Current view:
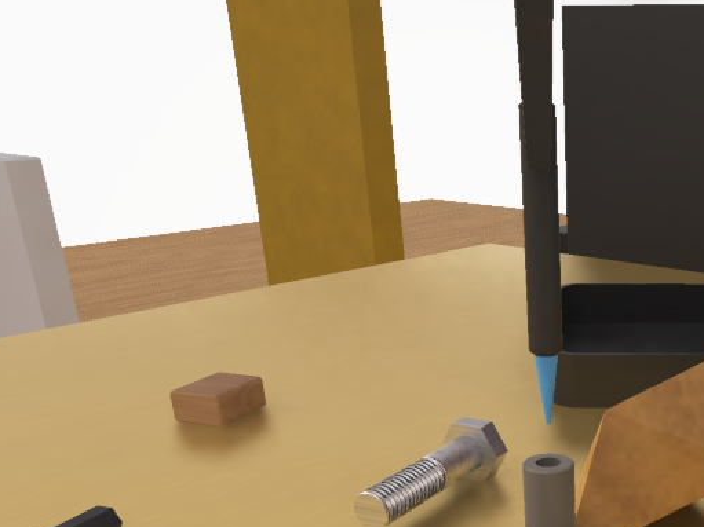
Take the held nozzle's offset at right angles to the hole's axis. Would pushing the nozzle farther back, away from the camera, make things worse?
No
